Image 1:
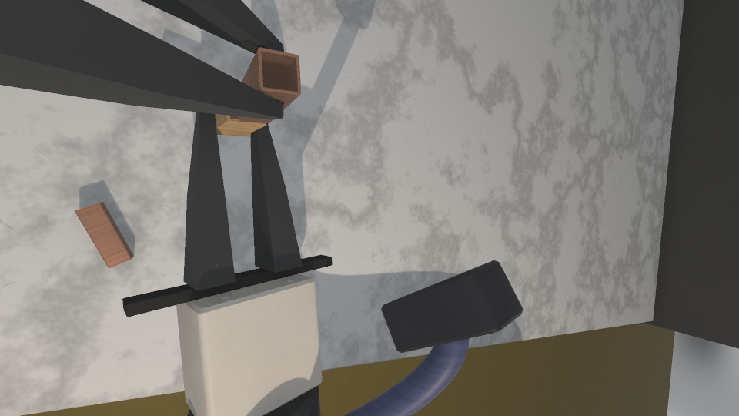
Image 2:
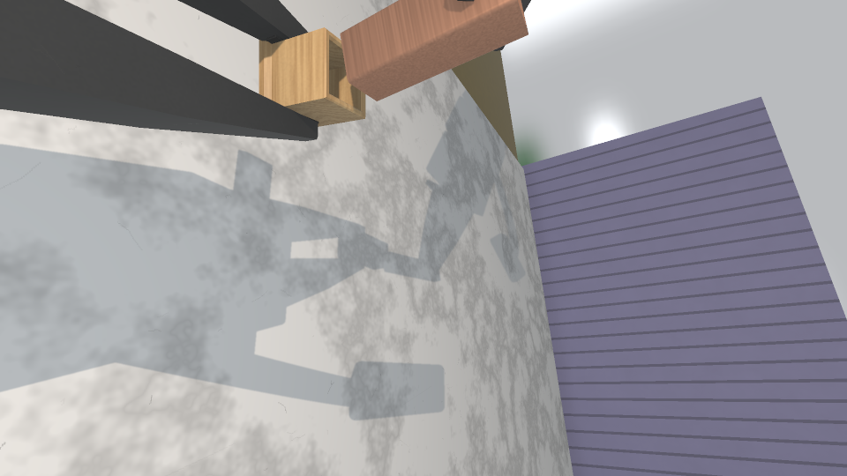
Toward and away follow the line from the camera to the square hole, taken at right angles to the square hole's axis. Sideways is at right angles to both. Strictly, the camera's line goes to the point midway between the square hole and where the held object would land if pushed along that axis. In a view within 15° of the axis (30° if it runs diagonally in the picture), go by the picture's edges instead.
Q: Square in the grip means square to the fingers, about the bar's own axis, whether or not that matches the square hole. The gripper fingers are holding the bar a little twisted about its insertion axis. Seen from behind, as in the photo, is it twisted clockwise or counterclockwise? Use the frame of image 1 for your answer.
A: Counterclockwise
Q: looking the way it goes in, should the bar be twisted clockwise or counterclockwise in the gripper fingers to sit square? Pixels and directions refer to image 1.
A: clockwise
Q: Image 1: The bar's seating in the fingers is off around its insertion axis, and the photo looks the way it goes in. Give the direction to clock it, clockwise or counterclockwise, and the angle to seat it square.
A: clockwise, 3.7°
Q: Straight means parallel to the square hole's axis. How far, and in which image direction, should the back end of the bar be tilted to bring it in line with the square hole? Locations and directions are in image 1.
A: 11.7° to the right
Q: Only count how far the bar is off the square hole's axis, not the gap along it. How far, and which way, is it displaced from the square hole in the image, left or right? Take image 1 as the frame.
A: 1 mm right
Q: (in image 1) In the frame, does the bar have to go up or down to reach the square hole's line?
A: It has to go up in the frame.
